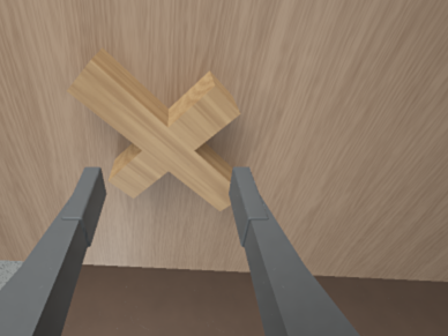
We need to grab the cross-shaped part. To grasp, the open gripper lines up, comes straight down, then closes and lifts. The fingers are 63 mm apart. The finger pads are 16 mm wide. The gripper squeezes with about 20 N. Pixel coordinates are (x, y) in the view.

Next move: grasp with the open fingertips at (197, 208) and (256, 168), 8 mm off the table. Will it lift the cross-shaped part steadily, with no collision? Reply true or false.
true
